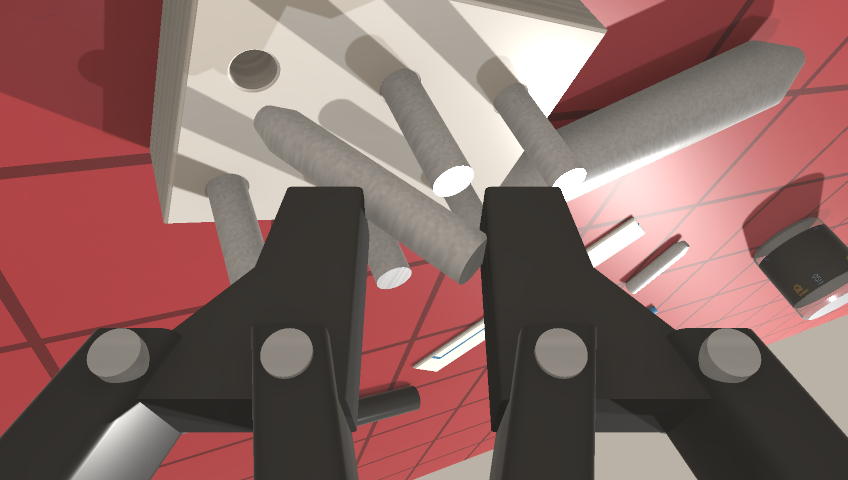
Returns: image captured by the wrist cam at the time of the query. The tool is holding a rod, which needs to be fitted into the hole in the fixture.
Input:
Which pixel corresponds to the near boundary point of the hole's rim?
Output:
[247, 52]
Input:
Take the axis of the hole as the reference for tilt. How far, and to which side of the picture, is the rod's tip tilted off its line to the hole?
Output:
28.9° to the left
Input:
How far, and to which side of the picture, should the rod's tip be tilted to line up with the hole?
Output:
28.9° to the right
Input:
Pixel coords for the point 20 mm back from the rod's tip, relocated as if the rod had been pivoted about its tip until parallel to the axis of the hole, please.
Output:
[306, 234]
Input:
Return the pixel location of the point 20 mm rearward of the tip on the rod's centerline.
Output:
[378, 195]
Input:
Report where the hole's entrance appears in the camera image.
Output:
[254, 71]
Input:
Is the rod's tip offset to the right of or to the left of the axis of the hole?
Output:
left
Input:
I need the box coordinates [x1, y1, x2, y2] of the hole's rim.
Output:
[229, 51, 277, 90]
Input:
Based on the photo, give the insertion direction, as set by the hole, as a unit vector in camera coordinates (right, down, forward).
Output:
[-0.38, -0.77, 0.51]
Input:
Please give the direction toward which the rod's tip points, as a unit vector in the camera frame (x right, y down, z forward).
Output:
[-0.78, -0.54, 0.33]
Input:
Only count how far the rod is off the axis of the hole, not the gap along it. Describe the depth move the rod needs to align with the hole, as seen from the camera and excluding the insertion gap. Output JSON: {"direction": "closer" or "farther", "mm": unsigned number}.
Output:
{"direction": "closer", "mm": 1}
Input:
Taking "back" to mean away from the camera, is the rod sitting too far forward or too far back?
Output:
too far back
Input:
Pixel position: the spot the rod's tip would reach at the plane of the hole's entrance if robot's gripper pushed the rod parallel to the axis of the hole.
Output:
[250, 78]
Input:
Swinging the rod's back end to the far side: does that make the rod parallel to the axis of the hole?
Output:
no
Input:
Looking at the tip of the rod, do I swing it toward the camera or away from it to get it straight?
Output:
Away
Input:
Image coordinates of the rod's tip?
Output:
[265, 118]
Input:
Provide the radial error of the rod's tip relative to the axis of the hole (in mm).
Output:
1
